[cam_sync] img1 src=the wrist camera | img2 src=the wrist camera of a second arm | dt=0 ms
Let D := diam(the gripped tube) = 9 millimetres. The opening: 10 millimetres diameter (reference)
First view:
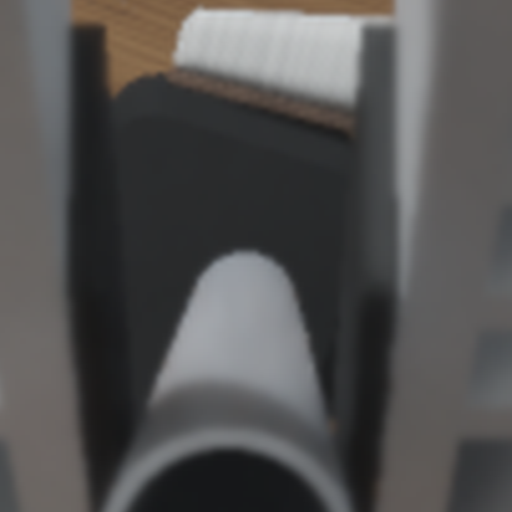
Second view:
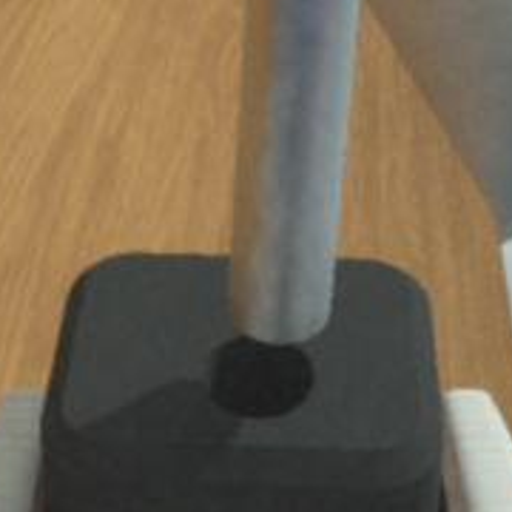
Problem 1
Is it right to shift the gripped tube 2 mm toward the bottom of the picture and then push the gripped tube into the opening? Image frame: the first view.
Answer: Not yet. Swing the gripped tube's rear end 3° toward the bottom of the picture, pivoting on its tip. Then make that move, and push it straight in.
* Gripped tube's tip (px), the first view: (244, 307)
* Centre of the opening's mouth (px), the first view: (245, 318)
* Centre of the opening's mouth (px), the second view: (258, 374)
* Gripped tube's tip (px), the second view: (278, 306)
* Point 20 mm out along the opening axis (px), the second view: (258, 197)
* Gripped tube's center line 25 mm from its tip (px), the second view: (296, 65)
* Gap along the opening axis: 8 mm
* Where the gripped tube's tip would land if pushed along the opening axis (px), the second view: (278, 370)
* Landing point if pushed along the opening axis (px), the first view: (244, 297)
